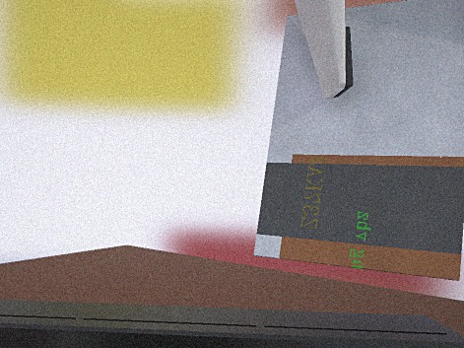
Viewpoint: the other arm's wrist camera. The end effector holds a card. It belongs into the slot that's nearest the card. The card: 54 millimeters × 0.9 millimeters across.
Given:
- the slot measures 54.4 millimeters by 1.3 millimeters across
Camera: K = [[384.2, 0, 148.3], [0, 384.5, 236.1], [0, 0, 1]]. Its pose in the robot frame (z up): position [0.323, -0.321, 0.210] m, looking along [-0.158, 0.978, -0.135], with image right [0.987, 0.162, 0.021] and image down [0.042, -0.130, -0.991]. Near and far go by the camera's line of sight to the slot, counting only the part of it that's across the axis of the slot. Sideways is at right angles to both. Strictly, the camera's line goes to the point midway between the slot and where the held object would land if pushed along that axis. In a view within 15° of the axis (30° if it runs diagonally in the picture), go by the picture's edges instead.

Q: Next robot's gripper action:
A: Swing the card's top 17° to the near side, pivoting on its tip. Twist it 22° counterclockwise, as seen from its top. Move the card 3.8 mm right and 2.7 mm to the far side. Then guide it straight in.

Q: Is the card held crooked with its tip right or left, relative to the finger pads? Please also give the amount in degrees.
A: 13° left

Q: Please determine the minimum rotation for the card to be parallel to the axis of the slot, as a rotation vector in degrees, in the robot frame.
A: [16, -6, 0]

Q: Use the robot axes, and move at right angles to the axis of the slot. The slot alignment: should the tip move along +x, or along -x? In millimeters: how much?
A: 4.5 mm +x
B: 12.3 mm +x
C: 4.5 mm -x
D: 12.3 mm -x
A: A

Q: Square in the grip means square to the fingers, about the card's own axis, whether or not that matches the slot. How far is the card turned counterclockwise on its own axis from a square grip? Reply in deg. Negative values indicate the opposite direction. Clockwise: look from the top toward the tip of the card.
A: -18

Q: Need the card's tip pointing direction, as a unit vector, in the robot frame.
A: [-0.11, -0.27, -0.96]

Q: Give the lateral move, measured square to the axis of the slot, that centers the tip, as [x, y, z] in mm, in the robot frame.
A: [4.5, 1.3, 0.0]
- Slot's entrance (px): [354, 330]
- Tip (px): [346, 267]
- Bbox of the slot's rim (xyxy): [266, 325, 445, 334]
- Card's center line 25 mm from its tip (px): [355, 186]
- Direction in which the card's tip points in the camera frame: [-0.17, 0.98, -0.12]
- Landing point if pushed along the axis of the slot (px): [340, 330]
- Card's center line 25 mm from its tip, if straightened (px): [354, 181]
